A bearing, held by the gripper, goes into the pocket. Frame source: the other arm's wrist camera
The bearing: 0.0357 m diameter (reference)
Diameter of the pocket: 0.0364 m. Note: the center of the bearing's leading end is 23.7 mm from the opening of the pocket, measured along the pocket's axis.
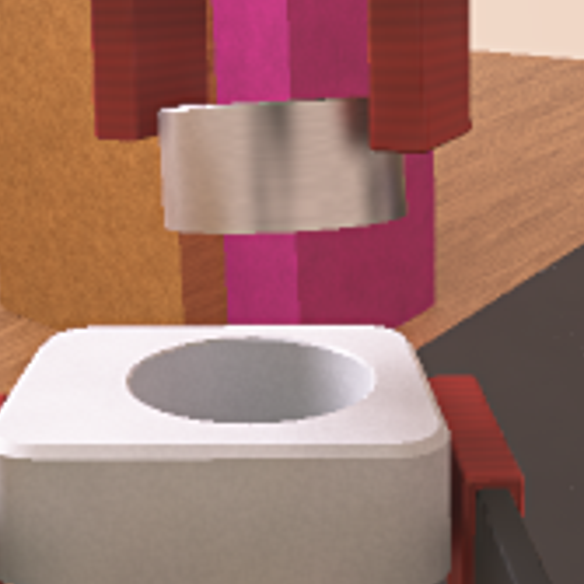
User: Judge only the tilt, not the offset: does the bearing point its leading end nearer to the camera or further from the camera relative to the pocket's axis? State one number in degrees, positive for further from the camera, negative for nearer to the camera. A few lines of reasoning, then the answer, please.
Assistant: If it were straight, the bearing would be seen about 78° from end-on
It's seen about 84° from end-on
Its tail end leans 84 - 78 = 6° further from the camera, so its leading end points nearer to the camera
Answer: -6
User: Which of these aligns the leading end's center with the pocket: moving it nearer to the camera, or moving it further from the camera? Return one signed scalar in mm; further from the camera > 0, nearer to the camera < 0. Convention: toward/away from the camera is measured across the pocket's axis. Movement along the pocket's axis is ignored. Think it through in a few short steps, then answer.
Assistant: Leading end at (284, 218), pocket at (250, 375)
Gap along the axis ≈ 23.7 mm
Pushed straight in, it lands at (288, 375)
Its miss has a component of 1.0 px nearer to the camera
Scale that way ≈ 2.32 px/mm
Offset = 1.0 / 2.32 = 0.4 mm
Answer: +0.4
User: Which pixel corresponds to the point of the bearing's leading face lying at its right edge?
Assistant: (406, 212)
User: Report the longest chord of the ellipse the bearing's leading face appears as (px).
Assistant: 243
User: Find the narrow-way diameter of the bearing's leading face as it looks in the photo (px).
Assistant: 24
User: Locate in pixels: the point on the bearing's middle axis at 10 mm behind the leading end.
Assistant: (280, 151)
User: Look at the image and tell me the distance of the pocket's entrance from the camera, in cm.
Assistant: 17.0 cm
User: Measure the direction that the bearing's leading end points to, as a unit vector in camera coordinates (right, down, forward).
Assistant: [0.06, 1.00, -0.05]
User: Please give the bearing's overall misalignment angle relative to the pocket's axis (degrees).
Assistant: 6
